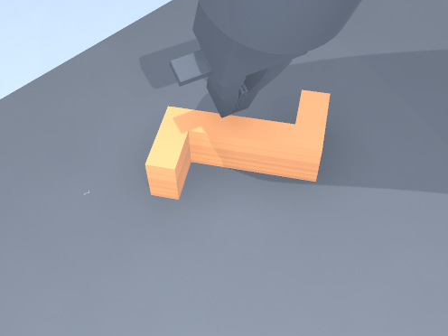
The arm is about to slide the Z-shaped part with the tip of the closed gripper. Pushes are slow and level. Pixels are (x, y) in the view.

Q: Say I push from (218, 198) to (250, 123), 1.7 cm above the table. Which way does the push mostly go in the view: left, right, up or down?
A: up

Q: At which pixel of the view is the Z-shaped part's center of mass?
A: (241, 143)

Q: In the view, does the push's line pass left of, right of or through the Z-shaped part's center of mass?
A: Through it

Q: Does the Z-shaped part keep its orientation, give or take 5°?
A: Yes.
